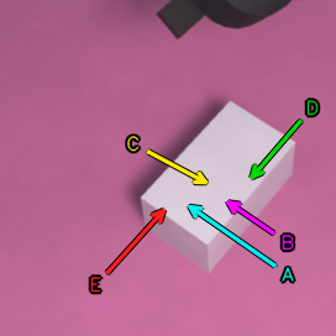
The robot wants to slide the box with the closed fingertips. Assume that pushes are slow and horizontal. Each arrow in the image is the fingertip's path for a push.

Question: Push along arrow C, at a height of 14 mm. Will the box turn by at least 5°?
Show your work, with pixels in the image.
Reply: The push goes from (148, 151) to (205, 182).
In the image, it goes mostly right.
The center of mass is at (219, 185).
The push's line passes through the center of mass.
Pushing right, through the center of mass, slides it with almost no turn.
Answer: No.
